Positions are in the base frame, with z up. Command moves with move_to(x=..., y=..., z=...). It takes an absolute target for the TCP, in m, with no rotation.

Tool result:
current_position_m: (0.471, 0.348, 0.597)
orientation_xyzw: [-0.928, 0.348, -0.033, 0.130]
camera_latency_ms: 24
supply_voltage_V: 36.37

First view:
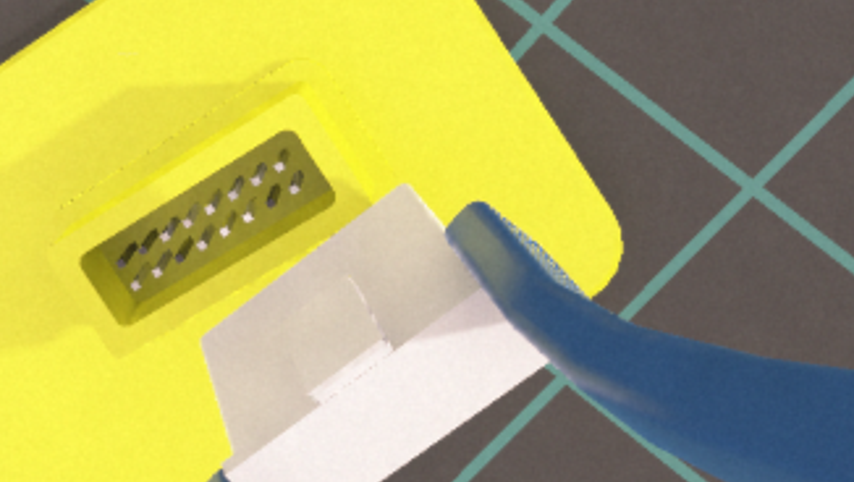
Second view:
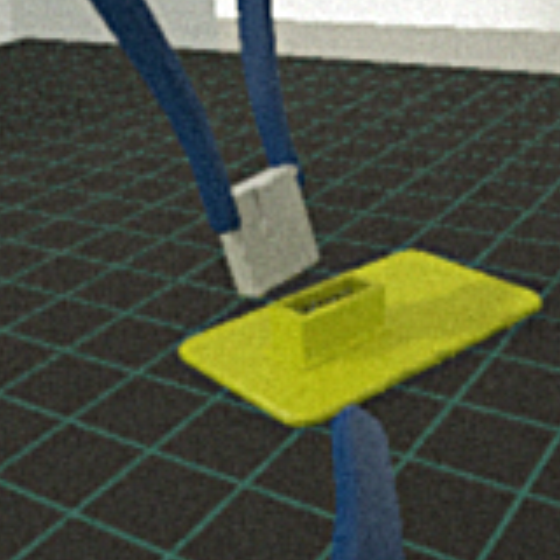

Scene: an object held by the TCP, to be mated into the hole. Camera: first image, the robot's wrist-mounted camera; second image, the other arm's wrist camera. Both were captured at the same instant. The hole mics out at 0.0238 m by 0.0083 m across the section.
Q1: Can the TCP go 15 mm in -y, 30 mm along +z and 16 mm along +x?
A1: move_to(x=0.487, y=0.333, z=0.627)
